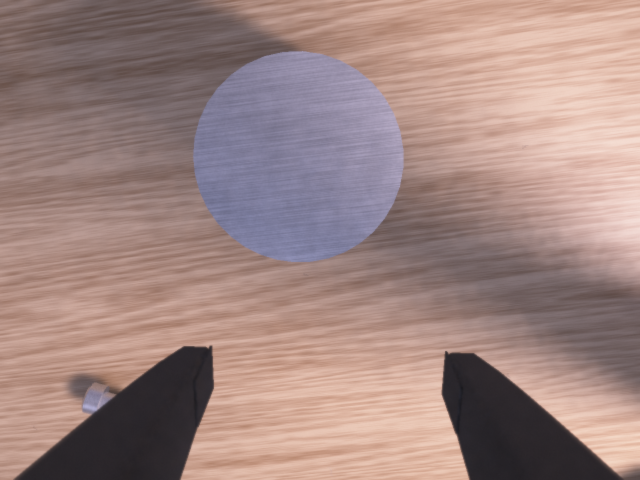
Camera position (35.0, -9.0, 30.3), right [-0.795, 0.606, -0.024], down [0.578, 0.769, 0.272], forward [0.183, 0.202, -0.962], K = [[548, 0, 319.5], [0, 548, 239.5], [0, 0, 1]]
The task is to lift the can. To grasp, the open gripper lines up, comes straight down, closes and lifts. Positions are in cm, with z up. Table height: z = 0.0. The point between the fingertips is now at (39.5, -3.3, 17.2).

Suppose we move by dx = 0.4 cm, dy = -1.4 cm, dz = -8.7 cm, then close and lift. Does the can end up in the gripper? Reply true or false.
false

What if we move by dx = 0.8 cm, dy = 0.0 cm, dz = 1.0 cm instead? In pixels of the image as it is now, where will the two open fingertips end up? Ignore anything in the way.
(181, 403) and (425, 410)

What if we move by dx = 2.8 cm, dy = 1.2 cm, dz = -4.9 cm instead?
(204, 365) and (370, 370)

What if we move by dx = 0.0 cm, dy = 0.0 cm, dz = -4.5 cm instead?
(240, 302) and (417, 306)

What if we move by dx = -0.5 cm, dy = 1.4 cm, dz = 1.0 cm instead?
(256, 415) and (499, 422)

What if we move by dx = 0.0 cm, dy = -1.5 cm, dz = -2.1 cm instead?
(196, 296) and (401, 301)
